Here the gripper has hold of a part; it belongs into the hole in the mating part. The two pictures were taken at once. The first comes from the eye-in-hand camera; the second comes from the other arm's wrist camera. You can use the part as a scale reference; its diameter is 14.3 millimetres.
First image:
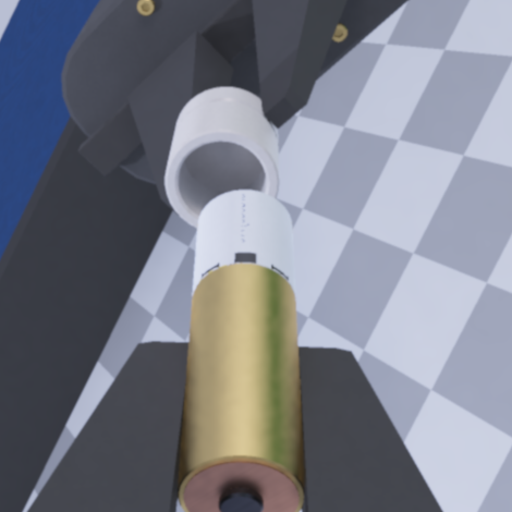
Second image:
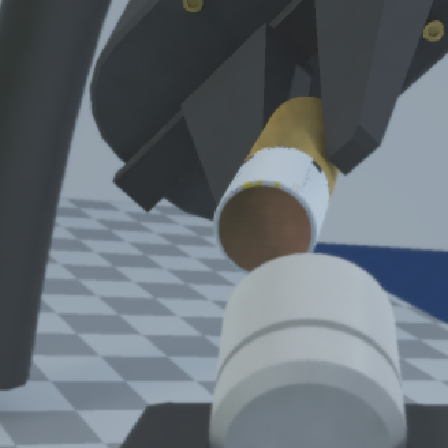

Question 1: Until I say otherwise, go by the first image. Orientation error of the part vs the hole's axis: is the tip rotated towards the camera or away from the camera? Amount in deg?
Towards, 10.2°

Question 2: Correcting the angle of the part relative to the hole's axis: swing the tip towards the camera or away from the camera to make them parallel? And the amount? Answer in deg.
Away, 10.2°

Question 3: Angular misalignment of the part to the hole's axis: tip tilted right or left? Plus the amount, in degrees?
Left, 1.3°

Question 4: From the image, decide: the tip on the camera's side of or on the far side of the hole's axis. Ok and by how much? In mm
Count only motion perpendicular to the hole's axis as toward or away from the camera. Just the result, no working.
Camera's side, 4.4 mm

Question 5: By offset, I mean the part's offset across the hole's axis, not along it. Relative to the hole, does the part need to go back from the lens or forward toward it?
Back from the lens, 4.4 mm.
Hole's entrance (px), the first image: (222, 183)
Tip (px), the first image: (244, 227)
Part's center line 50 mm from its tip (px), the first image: (241, 499)
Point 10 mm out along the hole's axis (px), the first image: (219, 208)
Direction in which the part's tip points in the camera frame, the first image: [0.04, -0.64, 0.77]
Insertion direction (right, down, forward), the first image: [0.05, -0.50, 0.87]
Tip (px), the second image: (264, 231)
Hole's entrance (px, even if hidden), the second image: (308, 326)
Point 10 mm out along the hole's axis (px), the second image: (308, 284)
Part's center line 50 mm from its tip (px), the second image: (307, 136)
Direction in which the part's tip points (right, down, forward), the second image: [-0.13, 0.39, -0.91]
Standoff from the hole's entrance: 24.7 mm
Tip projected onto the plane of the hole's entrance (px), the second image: (256, 326)
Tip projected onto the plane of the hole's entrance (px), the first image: (247, 162)

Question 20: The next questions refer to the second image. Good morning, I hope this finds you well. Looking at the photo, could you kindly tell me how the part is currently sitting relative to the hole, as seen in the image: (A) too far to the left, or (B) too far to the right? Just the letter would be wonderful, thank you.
A
